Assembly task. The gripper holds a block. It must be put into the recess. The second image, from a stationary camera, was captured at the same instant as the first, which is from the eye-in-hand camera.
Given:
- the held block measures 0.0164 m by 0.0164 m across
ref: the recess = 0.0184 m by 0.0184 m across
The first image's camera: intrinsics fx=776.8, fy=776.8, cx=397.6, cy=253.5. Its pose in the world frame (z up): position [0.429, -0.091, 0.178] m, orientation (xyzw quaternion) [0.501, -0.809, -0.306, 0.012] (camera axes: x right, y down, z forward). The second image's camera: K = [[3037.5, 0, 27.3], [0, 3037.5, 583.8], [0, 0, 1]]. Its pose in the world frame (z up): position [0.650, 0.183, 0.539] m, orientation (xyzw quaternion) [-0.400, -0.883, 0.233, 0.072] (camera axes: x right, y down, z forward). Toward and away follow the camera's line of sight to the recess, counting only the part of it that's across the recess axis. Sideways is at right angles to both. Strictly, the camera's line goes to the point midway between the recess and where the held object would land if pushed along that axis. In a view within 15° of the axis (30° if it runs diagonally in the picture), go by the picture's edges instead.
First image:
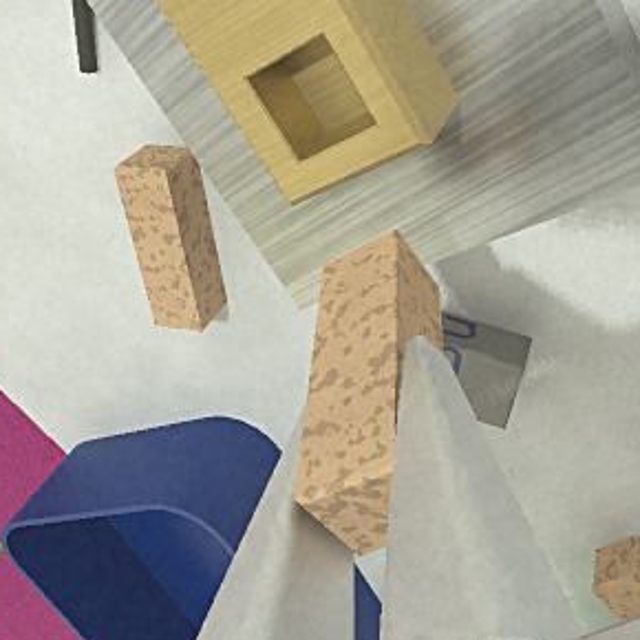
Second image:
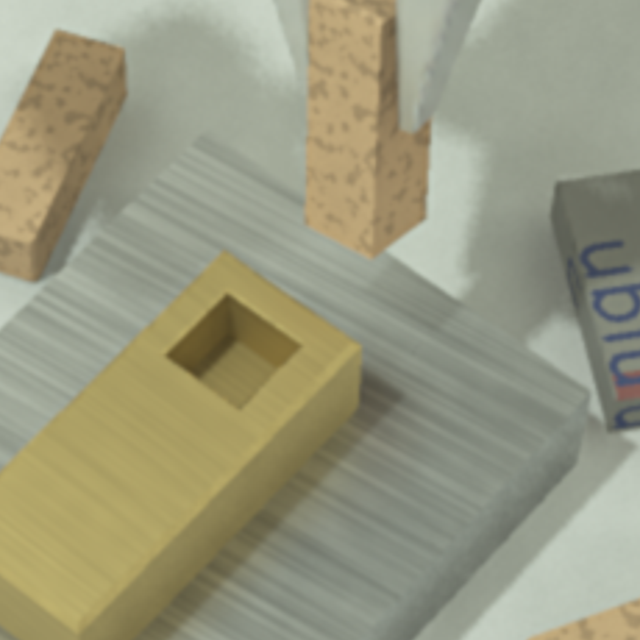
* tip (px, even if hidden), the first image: (382, 273)
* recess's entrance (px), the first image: (309, 102)
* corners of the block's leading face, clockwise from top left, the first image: (330, 263), (394, 231), (433, 283), (370, 311)
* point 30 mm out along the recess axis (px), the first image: (235, 171)
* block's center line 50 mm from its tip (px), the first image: (376, 491)
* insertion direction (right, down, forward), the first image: [0.29, -0.51, 0.81]
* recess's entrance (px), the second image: (233, 348)
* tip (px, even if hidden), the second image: (365, 225)
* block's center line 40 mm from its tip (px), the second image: (372, 50)
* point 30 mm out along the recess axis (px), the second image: (233, 258)
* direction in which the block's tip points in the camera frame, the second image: [0.05, 0.71, 0.70]
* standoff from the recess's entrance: 5.0 mm
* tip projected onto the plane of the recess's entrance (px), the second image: (364, 240)
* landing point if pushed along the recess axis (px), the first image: (389, 260)
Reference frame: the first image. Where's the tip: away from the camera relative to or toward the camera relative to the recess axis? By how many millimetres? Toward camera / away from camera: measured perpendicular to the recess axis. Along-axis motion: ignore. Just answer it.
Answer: away, 17.3 mm
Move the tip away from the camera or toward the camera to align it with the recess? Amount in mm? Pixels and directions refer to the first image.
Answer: toward, 17.3 mm
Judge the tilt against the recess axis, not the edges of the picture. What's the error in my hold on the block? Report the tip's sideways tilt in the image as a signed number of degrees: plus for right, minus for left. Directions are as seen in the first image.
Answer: -17°
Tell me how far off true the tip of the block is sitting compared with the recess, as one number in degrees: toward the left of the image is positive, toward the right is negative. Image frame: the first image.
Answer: 17°
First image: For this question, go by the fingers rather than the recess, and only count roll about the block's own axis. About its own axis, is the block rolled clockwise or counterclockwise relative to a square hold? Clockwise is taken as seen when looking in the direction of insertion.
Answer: clockwise
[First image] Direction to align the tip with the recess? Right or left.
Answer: left
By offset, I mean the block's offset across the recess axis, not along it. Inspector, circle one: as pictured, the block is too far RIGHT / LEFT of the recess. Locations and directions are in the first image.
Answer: Right
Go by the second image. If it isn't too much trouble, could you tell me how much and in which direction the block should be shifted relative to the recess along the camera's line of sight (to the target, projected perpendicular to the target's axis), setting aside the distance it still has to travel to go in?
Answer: 25.3 mm toward the camera
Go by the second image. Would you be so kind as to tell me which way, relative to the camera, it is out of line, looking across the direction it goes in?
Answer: Away from the camera
